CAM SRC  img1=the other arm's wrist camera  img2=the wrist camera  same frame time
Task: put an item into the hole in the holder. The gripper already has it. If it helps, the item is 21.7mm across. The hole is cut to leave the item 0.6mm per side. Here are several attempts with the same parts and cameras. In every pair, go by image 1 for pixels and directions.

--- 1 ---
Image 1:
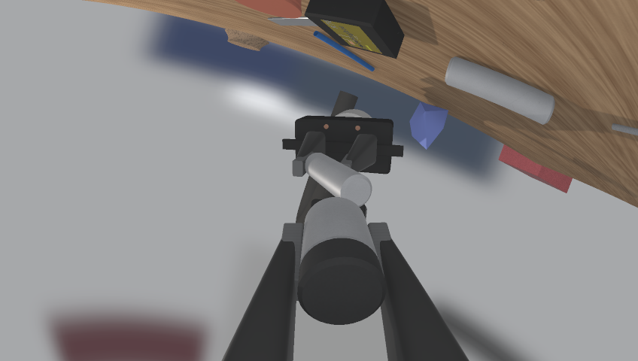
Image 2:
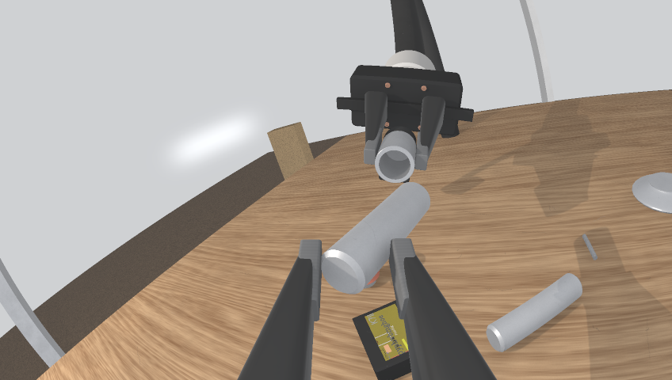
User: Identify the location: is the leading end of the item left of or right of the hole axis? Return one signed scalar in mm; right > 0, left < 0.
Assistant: 15.7
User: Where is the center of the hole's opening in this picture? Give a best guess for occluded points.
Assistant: (335, 225)
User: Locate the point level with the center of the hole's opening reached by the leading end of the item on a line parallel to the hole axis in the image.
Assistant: (368, 223)

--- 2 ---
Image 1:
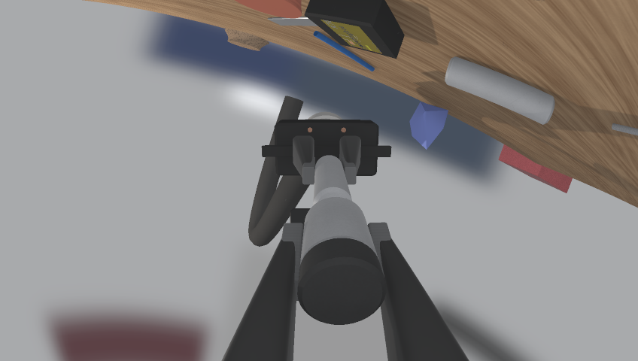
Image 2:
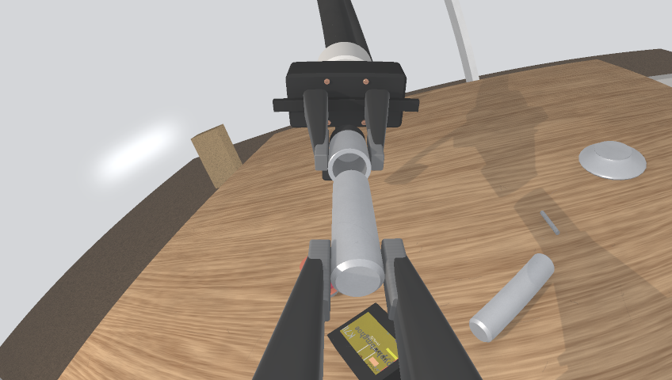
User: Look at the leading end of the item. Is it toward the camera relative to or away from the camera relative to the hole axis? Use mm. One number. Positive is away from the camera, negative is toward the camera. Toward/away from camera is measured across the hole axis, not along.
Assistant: 0.0
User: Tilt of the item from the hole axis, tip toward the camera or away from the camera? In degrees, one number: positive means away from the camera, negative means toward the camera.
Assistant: 0
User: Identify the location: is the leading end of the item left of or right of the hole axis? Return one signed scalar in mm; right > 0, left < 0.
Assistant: 0.0
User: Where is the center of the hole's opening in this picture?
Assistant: (335, 225)
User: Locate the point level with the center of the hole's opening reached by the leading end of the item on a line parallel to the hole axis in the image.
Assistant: (335, 225)

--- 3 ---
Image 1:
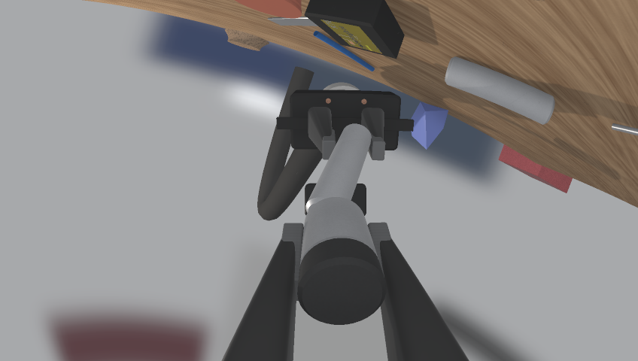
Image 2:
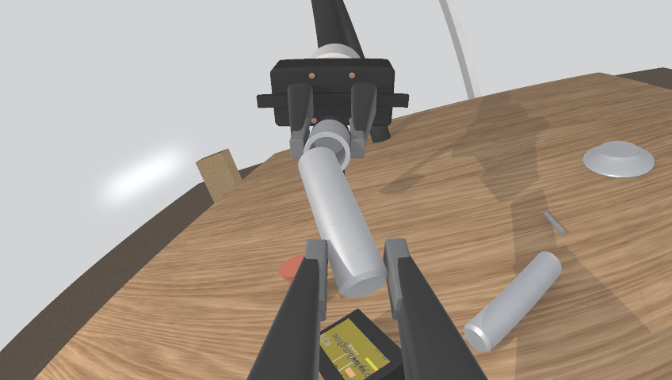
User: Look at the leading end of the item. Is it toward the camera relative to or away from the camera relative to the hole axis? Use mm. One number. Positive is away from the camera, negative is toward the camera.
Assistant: 1.9
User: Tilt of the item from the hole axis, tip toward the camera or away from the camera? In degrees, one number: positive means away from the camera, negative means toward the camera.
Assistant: 23
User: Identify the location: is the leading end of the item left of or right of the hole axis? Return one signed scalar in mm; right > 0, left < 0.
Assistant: -5.2
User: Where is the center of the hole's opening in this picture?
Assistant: (335, 225)
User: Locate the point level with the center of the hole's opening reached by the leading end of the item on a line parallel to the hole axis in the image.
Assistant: (324, 229)

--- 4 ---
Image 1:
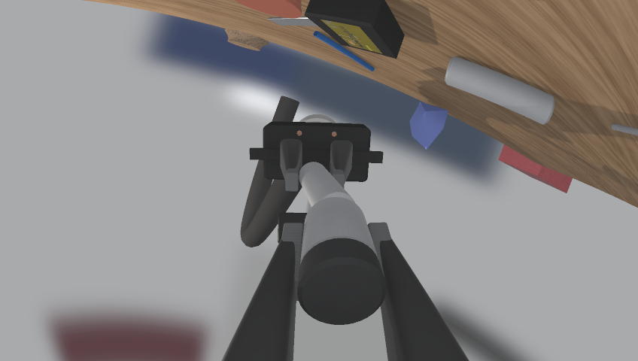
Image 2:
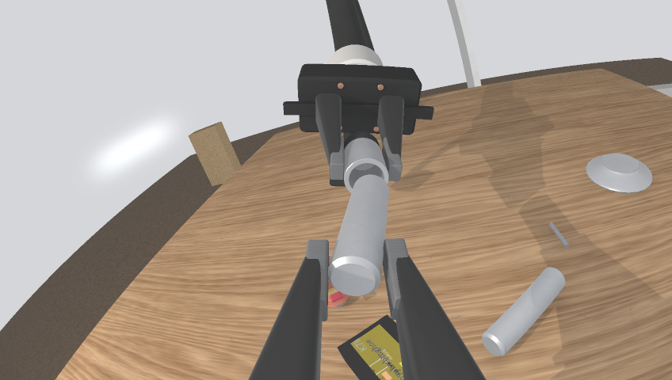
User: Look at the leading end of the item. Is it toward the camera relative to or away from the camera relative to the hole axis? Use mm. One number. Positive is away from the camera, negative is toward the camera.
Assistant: -0.1
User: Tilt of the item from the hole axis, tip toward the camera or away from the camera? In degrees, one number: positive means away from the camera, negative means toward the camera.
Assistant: -1
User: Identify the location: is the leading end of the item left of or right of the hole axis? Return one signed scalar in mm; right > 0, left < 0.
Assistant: 1.9
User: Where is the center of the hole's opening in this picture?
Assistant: (335, 225)
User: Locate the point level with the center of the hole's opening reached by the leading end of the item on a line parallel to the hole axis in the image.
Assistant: (339, 224)

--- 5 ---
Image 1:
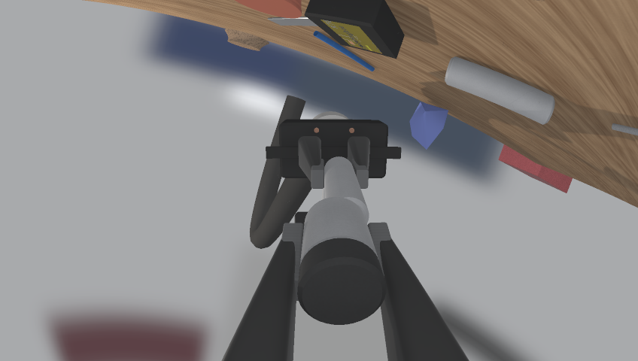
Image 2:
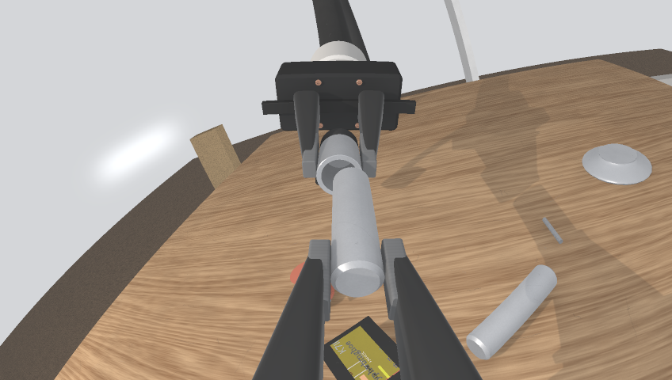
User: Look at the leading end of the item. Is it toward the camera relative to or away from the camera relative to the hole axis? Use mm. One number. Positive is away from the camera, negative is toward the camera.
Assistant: 1.4
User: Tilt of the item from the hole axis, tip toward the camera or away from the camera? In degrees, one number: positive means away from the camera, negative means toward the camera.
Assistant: 2
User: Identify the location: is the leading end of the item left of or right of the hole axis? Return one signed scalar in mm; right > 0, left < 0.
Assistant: 6.7
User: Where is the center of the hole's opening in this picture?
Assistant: (335, 225)
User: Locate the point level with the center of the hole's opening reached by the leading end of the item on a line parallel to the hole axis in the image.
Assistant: (349, 225)

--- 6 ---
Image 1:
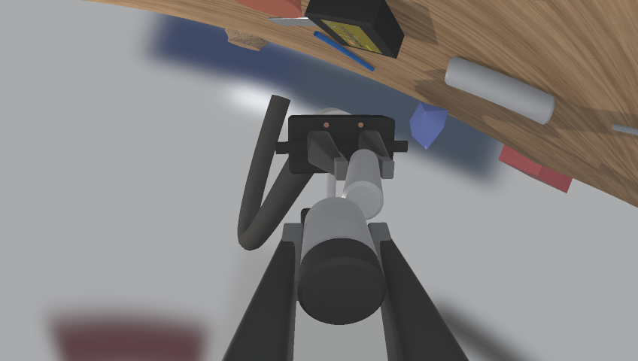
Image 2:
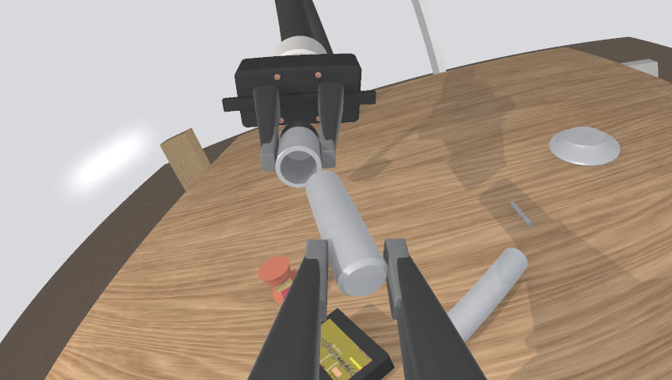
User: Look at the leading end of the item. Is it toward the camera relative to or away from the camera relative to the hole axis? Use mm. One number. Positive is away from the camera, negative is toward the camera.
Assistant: -3.1
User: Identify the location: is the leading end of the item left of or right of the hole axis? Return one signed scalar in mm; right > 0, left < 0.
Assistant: 15.4
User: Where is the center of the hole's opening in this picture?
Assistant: (335, 225)
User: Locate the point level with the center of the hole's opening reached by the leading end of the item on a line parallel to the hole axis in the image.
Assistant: (365, 212)
